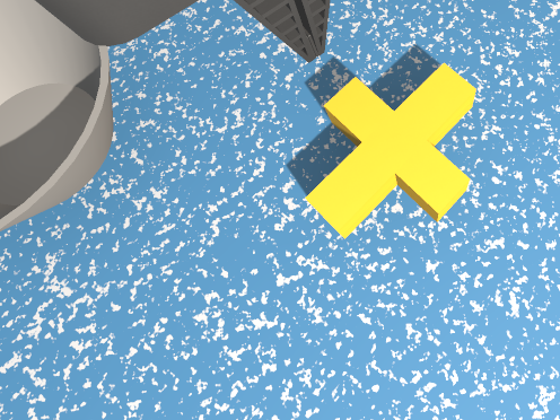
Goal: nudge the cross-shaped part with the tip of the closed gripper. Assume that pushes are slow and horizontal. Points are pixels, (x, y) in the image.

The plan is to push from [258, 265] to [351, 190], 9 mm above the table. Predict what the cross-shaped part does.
It slides along with almost no turn.
